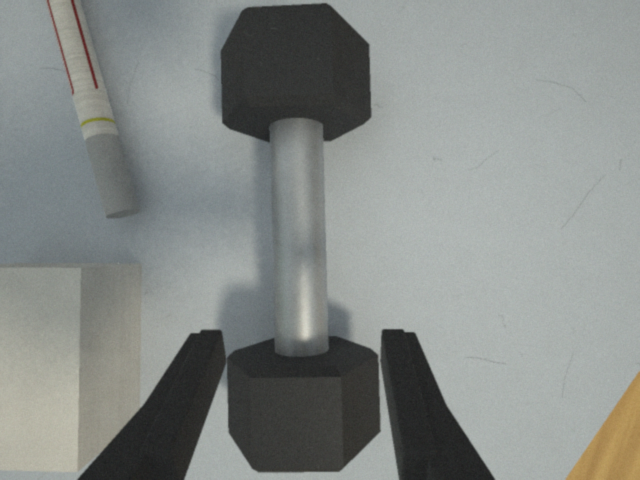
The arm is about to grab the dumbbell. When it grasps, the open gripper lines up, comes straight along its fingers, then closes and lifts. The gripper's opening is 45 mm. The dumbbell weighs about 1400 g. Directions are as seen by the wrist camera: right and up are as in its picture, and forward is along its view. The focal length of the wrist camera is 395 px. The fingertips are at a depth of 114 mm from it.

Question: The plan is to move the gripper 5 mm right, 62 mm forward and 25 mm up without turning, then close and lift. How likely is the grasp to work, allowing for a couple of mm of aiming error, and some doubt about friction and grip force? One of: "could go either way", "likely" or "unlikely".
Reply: could go either way

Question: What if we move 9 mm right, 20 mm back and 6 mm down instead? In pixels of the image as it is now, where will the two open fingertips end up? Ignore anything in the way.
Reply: (241, 394) and (431, 394)

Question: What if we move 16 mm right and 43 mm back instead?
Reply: (257, 410) and (510, 411)

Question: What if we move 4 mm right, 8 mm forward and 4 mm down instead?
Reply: (244, 353) and (391, 353)

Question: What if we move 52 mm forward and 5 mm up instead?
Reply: (254, 300) and (361, 300)

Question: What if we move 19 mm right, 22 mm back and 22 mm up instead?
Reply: (283, 277) and (478, 275)
